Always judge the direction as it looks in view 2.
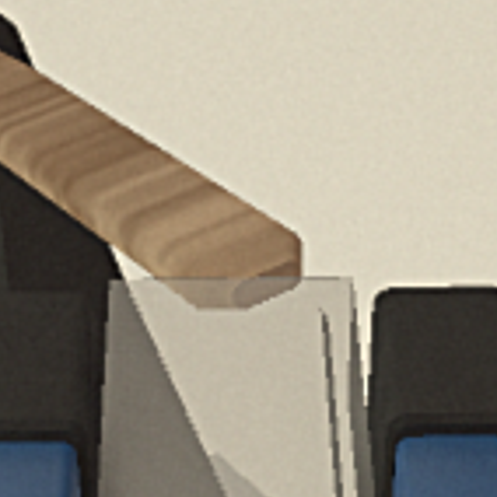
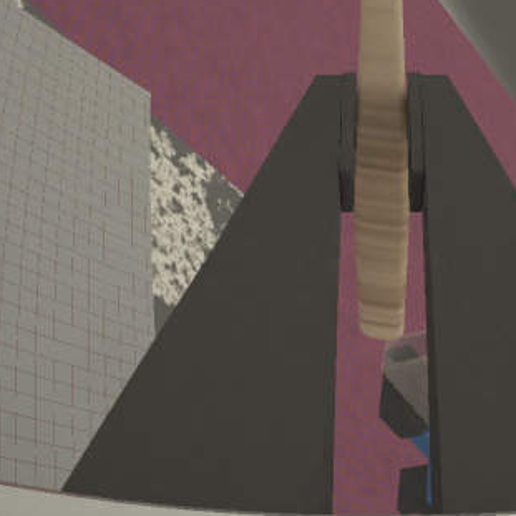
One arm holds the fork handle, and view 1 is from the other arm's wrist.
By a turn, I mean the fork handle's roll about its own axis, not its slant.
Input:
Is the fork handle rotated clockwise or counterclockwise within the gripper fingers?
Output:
Clockwise
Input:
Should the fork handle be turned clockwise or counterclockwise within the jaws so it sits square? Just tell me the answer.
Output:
Counterclockwise
